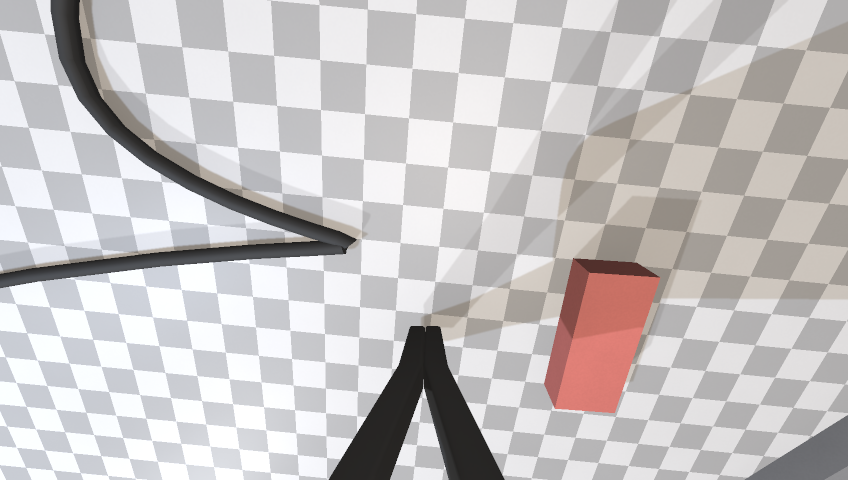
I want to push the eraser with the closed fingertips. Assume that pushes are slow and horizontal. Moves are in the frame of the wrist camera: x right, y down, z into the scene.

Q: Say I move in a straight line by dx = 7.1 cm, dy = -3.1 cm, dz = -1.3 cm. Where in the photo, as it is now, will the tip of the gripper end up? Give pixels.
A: [631, 259]

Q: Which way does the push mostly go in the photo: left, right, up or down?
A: right

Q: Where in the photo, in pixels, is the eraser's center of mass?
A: [594, 337]

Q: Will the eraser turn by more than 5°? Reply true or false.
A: true

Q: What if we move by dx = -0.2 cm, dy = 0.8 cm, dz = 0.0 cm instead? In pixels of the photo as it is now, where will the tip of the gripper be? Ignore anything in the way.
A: [419, 358]
